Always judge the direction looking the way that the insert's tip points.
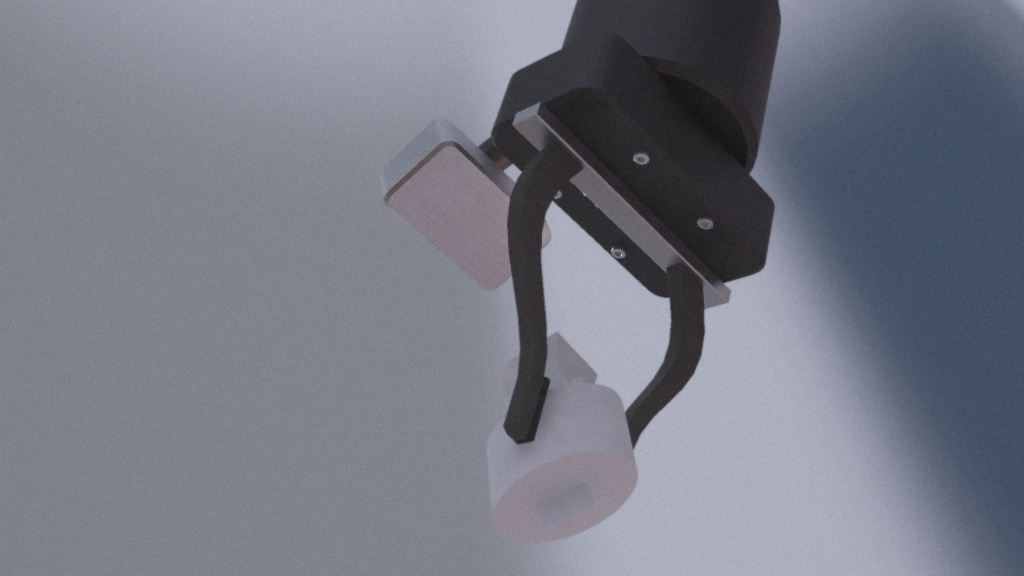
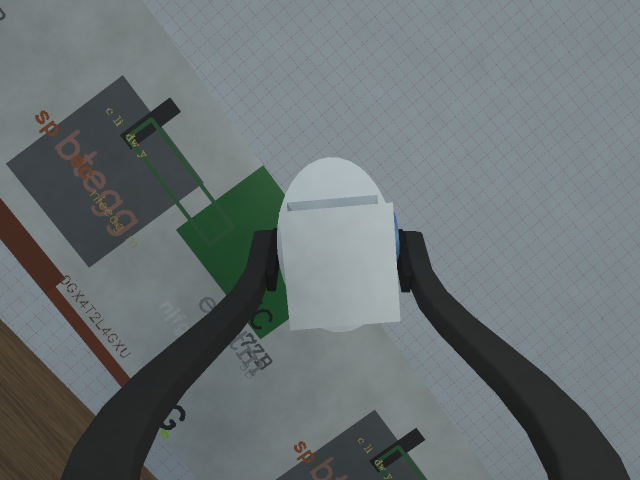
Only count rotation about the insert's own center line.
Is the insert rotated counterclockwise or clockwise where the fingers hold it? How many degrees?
Counterclockwise, 5°

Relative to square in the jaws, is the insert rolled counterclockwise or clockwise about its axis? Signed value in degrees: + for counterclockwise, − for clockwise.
5
